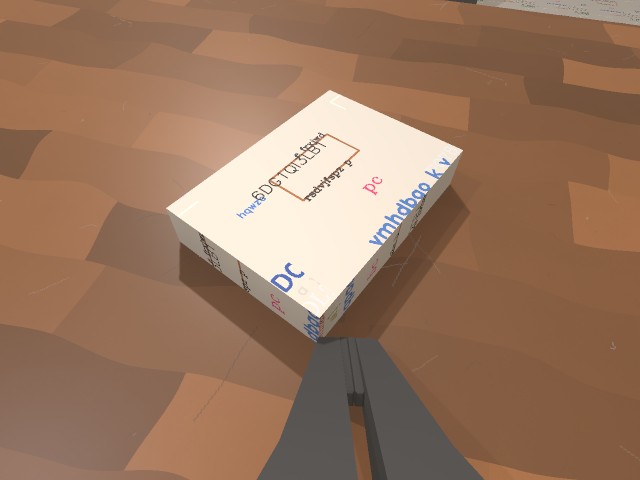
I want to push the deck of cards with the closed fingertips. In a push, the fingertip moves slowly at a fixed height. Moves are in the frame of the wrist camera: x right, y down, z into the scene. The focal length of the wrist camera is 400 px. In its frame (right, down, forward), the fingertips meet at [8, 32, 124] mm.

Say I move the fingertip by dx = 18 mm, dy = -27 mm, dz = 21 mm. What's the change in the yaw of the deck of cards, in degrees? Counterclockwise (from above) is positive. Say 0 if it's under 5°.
0
